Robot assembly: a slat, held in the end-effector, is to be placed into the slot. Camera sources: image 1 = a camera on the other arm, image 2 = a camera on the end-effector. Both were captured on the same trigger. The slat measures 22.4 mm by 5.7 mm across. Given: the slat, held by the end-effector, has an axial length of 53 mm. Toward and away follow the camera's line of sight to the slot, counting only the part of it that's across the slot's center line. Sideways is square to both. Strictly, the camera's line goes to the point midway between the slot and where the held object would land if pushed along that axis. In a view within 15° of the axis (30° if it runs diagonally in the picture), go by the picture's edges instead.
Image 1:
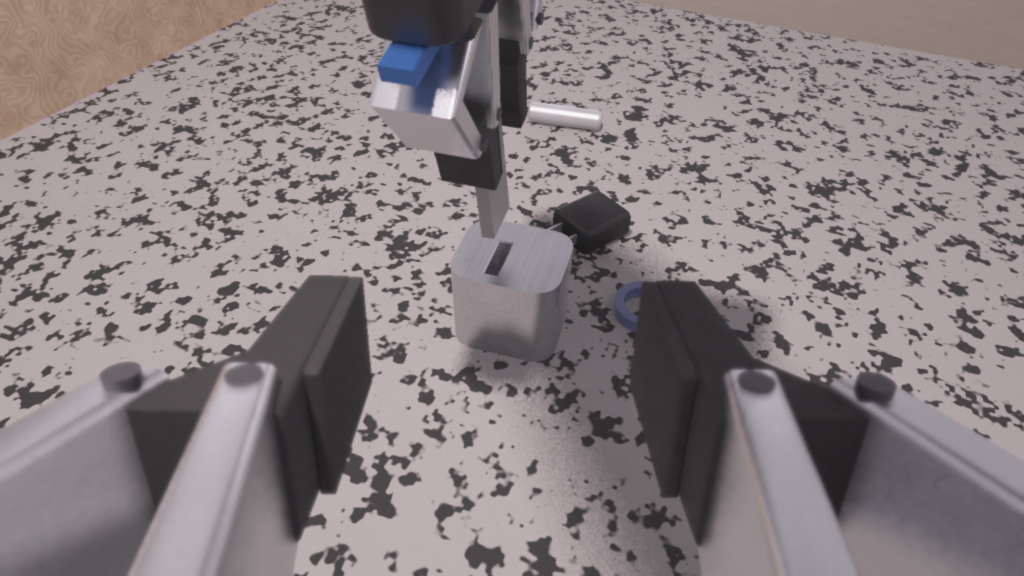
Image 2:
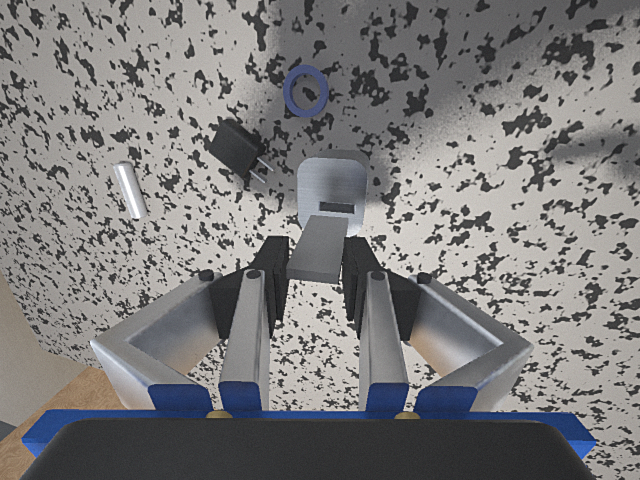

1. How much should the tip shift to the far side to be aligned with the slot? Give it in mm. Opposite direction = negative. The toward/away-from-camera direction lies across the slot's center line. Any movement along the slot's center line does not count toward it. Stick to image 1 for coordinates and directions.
-1.7
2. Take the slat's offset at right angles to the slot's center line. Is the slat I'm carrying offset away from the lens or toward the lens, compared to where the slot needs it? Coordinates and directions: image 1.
It's offset away from the lens.
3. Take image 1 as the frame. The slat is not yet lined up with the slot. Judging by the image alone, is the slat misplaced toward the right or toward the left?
Toward the left
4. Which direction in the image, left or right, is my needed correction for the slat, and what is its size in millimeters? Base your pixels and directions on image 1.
Right, 1.0 mm
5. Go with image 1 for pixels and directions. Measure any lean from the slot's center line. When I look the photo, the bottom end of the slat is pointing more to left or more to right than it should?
right
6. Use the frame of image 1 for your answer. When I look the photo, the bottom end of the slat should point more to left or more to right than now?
left
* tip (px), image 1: (496, 222)
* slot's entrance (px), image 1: (498, 257)
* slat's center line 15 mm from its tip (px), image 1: (492, 194)
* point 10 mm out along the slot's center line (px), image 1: (498, 240)
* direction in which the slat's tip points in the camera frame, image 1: [0.07, 0.71, 0.70]
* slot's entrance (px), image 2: (336, 208)
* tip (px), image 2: (329, 220)
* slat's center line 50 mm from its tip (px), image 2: (313, 271)
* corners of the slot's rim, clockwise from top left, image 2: (319, 201), (354, 205), (353, 214), (319, 211)
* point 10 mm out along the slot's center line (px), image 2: (334, 213)
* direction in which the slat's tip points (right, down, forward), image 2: [0.17, -0.50, 0.85]
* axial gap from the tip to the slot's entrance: 19.1 mm
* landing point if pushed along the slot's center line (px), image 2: (334, 210)
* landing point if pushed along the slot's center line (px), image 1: (496, 255)
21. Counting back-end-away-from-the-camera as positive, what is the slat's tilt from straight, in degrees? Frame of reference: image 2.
3 degrees
